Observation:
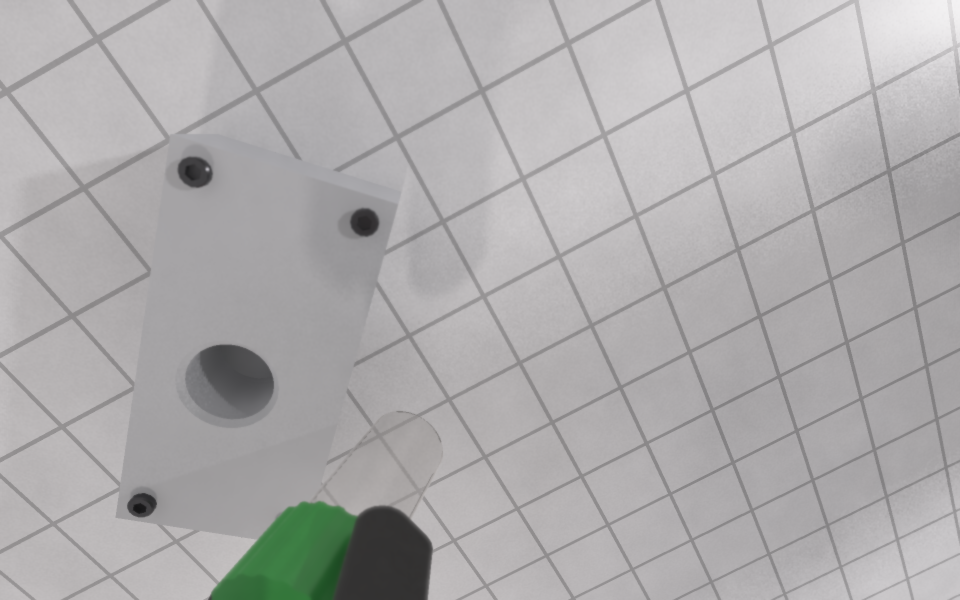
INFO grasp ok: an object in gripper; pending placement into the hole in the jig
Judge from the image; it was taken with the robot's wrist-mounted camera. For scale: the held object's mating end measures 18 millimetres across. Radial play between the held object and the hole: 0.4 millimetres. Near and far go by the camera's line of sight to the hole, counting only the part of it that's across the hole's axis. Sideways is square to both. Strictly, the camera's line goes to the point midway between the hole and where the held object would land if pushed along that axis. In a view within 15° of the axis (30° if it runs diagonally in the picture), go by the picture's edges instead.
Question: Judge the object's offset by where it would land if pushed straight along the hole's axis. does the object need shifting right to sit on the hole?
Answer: no
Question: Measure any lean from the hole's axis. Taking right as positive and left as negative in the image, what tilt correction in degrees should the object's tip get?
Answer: -19.7°
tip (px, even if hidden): (407, 443)
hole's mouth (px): (227, 385)
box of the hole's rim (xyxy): [182, 347, 272, 422]
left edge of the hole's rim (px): (183, 373)
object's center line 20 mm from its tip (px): (369, 500)
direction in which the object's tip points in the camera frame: [0.24, -0.29, 0.93]
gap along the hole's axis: 4.0 mm
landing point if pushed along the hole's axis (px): (408, 433)
